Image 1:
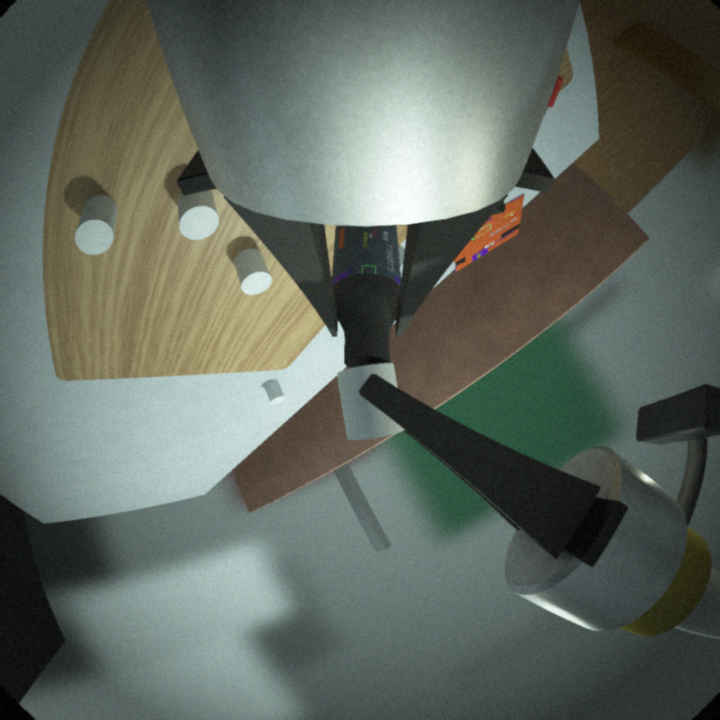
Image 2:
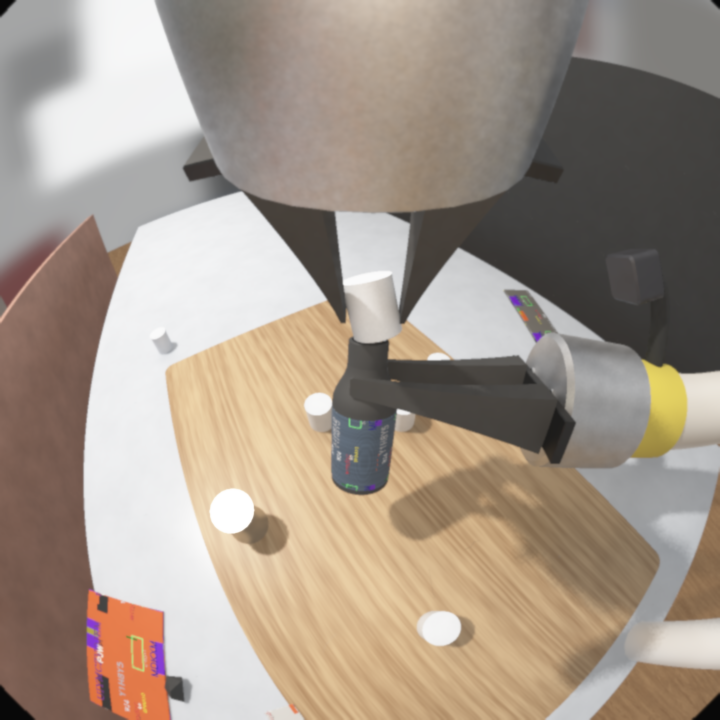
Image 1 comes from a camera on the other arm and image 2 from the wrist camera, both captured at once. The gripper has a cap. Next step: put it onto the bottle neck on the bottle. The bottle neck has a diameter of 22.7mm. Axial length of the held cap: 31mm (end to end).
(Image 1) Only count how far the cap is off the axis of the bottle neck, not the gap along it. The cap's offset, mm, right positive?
-0.9 mm

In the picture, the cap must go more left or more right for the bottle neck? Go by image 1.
More right

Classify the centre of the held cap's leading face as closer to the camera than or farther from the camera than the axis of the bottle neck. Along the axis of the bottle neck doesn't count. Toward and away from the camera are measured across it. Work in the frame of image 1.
closer

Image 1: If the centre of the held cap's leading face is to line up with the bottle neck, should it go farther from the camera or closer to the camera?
farther

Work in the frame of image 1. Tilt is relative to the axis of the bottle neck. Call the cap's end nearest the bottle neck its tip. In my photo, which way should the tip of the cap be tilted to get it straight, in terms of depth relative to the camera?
Away from the camera

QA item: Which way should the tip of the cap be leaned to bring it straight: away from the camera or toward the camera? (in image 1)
The tip should be leaned 14° away from the camera.

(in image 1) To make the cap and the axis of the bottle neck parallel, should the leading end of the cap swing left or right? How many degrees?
right, 9 deg

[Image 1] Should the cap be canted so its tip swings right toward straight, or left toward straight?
Right
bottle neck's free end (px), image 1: (366, 363)
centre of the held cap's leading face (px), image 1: (365, 368)
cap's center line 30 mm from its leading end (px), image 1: (375, 431)
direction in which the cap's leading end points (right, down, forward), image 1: [-0.16, -0.98, 0.15]
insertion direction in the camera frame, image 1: [0.00, -0.92, 0.39]
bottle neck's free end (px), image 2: (369, 339)
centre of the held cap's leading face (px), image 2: (377, 333)
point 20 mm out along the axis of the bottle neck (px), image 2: (371, 303)
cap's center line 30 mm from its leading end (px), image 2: (366, 279)
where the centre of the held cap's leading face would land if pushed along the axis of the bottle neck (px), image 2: (377, 340)
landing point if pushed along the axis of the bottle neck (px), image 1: (365, 360)

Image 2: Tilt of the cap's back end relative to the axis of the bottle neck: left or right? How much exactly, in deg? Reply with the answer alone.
left, 15 deg

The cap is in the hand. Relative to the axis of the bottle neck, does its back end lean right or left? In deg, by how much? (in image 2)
left, 15 deg

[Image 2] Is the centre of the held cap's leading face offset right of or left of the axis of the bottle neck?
right

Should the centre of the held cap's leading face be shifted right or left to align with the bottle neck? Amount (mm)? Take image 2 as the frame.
left, 4.6 mm
